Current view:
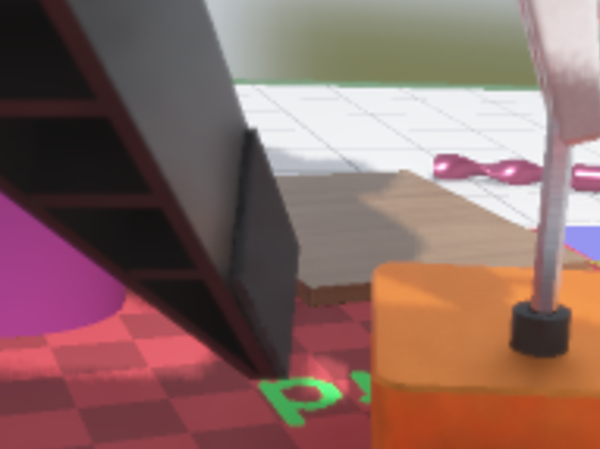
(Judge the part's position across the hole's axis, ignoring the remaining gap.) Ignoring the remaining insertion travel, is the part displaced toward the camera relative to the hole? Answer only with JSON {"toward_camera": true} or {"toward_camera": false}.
{"toward_camera": true}
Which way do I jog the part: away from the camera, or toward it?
away
